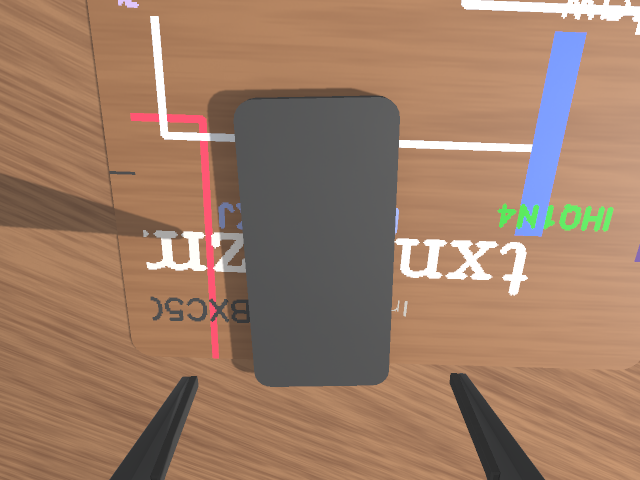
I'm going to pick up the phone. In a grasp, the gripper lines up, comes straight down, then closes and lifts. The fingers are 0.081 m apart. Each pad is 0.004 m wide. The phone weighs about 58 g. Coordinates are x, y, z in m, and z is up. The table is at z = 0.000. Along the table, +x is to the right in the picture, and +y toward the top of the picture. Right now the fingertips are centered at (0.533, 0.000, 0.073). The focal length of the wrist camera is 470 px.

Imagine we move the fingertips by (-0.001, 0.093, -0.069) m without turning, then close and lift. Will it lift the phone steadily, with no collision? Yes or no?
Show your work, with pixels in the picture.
Open fingertips: (214, 69) and (424, 66)
Their height above the table: 0.004 m
Way in: clear.
Between the pads: nothing. They close 0.009 m to the side of it.
Answer: No

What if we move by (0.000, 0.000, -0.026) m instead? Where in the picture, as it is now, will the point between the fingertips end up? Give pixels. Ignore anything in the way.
(322, 335)

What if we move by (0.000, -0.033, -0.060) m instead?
(322, 354)

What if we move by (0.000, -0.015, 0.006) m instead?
(323, 430)

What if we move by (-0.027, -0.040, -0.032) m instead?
(257, 407)

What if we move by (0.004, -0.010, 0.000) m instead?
(335, 404)

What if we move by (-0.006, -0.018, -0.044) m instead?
(308, 347)
